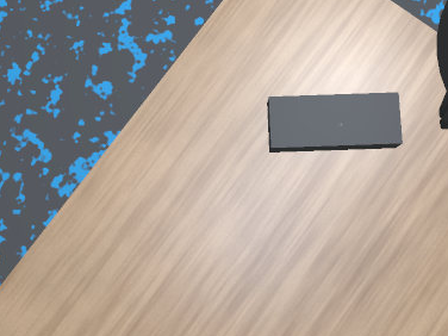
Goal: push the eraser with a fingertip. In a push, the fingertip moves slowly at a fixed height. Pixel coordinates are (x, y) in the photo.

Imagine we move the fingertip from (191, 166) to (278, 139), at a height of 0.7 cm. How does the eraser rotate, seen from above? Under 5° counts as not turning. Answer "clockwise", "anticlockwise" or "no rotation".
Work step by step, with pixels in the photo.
In the photo, it goes mostly right.
The center of mass is at (333, 122).
The push's line passes through the center of mass.
Pushing right, through the center of mass, slides it with almost no turn.
Answer: no rotation
